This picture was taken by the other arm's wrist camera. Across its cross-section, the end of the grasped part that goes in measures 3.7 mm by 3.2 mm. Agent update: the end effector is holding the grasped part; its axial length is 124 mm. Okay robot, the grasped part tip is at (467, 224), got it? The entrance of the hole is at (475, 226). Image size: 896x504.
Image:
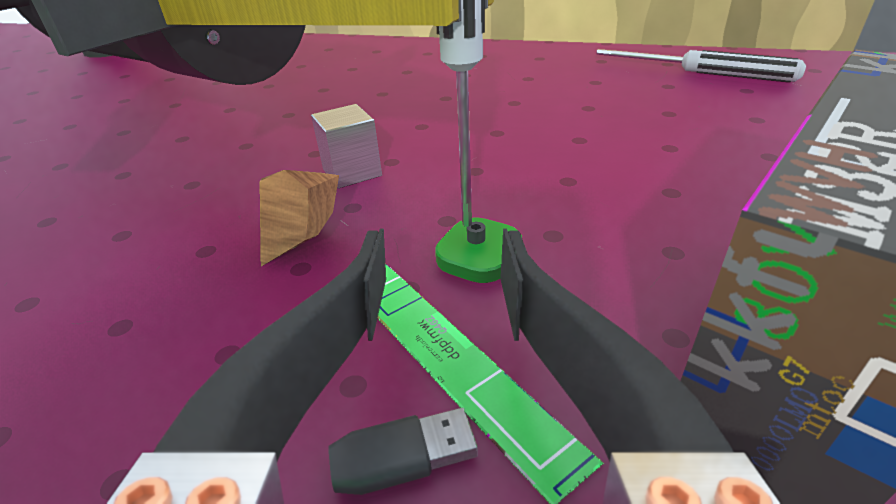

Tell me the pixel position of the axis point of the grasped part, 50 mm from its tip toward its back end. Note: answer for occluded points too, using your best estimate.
(462, 89)
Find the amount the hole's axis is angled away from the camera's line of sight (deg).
55°
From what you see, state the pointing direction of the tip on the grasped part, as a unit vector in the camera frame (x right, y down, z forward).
[0.06, 0.79, 0.61]
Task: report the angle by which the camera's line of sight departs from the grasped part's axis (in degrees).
56°
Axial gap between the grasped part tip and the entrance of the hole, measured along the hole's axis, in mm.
0.2 mm
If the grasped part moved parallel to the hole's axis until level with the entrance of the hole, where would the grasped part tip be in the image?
(467, 224)
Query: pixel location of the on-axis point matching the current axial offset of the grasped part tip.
(475, 226)
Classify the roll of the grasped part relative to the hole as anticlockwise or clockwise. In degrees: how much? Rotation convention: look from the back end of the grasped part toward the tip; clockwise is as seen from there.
Unclear from this view: probably between 10° clockwise and 32° anticlockwise. I'd look again from closer, or from another side.
